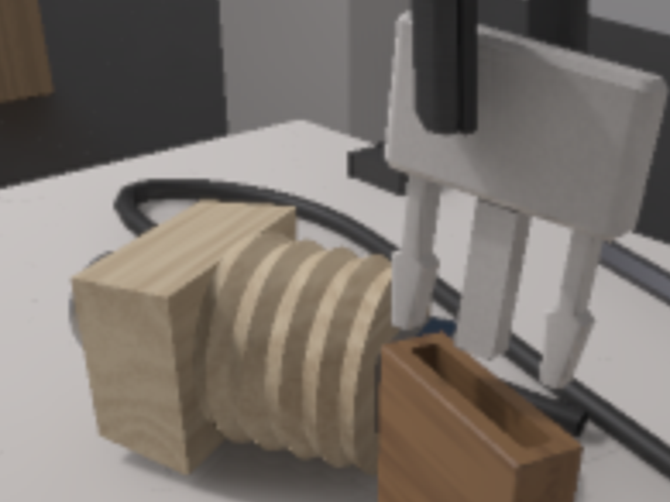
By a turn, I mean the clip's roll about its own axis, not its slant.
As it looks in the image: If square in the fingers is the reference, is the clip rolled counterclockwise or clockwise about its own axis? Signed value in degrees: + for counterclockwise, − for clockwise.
27

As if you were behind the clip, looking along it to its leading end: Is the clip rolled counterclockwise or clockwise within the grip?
Counterclockwise

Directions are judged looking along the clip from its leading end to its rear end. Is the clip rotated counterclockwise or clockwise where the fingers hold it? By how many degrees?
27 deg clockwise

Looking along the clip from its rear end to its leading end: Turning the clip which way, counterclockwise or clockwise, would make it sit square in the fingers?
Clockwise
